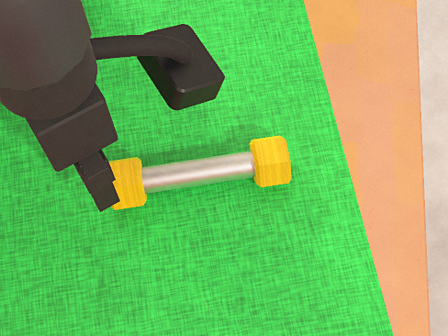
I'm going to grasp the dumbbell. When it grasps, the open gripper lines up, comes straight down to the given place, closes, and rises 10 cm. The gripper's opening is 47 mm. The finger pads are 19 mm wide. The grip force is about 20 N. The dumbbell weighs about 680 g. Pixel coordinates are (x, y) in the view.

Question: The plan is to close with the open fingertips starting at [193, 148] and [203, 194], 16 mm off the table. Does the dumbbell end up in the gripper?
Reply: Yes
